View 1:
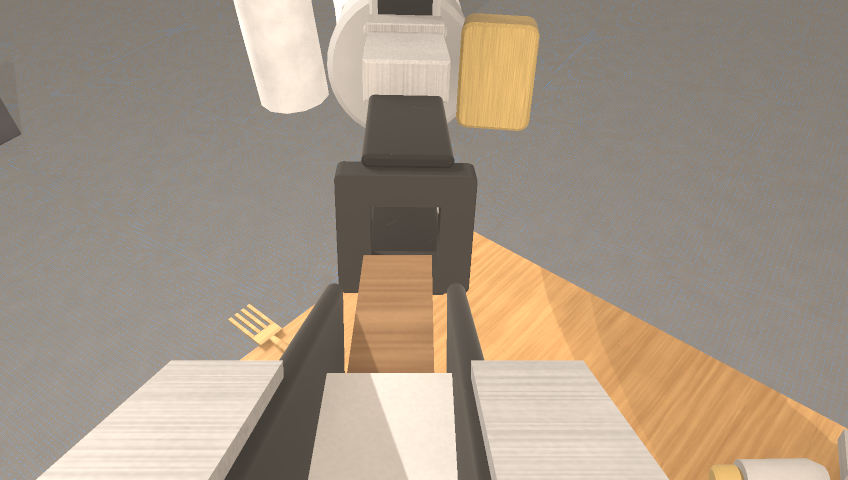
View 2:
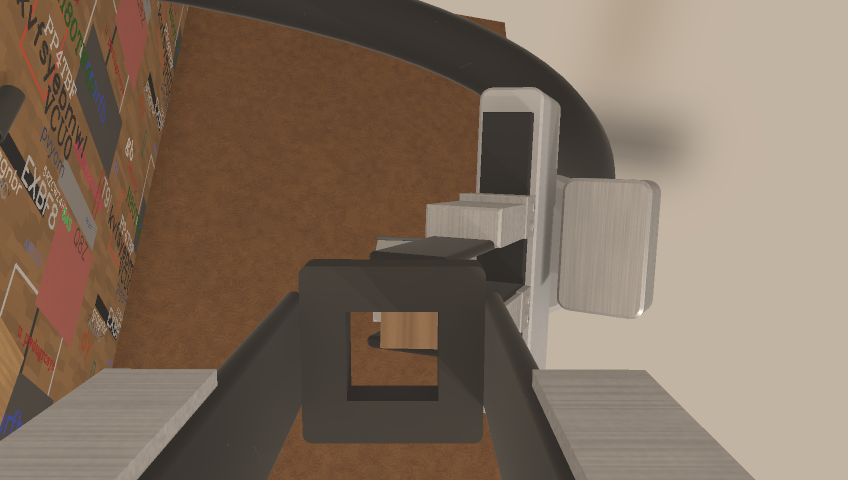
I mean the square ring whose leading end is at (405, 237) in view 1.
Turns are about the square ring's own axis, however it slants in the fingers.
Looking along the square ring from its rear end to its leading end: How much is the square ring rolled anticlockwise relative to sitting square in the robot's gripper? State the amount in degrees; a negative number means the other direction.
0.0
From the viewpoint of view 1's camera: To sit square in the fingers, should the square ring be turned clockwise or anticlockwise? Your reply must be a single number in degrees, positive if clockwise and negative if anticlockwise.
0.0
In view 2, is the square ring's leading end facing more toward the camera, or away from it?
away
